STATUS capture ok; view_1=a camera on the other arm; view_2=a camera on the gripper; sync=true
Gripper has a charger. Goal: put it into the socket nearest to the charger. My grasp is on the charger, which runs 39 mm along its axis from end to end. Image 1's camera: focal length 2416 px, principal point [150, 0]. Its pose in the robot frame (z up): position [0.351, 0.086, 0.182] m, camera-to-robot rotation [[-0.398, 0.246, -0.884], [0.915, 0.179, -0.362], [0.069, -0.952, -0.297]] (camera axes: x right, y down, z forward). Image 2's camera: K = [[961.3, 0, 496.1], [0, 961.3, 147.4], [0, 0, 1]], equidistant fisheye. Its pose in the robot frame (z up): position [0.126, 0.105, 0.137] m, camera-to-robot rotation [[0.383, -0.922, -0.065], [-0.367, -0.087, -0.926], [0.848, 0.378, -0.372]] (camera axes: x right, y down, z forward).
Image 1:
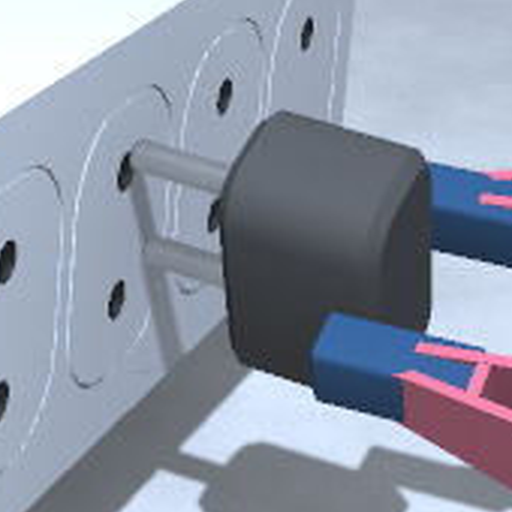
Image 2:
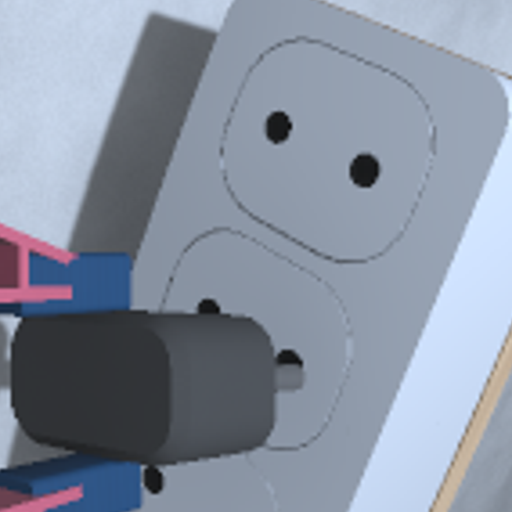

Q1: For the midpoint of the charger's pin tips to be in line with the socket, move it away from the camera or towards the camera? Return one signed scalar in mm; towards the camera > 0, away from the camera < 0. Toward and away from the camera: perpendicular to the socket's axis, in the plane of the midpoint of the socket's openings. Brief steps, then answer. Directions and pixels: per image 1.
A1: Image 1: tip at [141, 201], socket at [121, 236]
Image 2: tip at [251, 373], socket at [247, 339]
Let g be the gap along the axis, d the offset away from image 1's camera, and s the offset downward in image 1
s ≈ -5.3 mm
In image 1 it looks 1.6 mm out along the axis: 0.94 g + 0.35 d = 1.6
In image 2 it looks 6.0 mm across the axis (down is positive): 0.52 d - 0.85 s = 6.0
Solving: g = 0.6 mm, d = 2.9 mm
Final answer: 2.9
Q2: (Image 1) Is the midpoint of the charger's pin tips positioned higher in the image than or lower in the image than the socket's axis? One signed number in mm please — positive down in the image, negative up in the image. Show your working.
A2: Tip at [141, 201], socket at [121, 236]
Gap along the axis ≈ 0.6 mm
Pushed straight in, it lands at [137, 200]
Its miss has a component of 38.5 px up in the image
Scale that way ≈ 7.31 px/mm
Offset = 38.5 / 7.31 = 5.3 mm
Final answer: -5.3
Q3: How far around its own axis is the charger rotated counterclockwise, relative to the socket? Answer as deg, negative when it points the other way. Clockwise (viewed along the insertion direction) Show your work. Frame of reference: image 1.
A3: Across its tip, its midline runs from [134, 211] to [148, 191]
Matched to the socket, that would run from [134, 206] to [148, 196]
So it's rolled about 26° counterclockwise
Final answer: 26
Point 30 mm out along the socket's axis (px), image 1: [328, 285]
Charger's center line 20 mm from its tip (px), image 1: [273, 242]
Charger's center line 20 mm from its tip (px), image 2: [174, 378]
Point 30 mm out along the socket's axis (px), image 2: [129, 354]
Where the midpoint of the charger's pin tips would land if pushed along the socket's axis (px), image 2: [253, 373]
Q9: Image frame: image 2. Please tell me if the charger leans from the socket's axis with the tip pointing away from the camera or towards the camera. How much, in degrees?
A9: 1 degree towards
